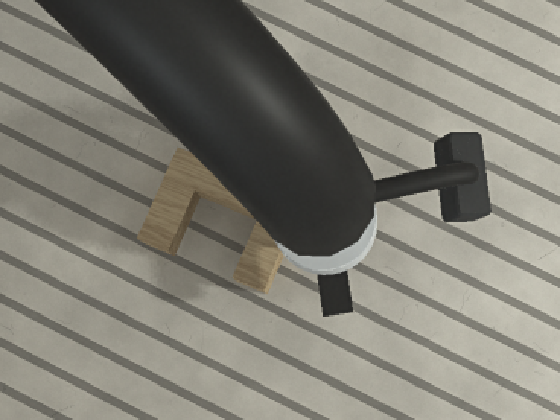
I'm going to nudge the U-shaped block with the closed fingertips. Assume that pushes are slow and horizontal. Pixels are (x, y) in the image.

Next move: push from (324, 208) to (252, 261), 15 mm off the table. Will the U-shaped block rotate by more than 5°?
Yes.
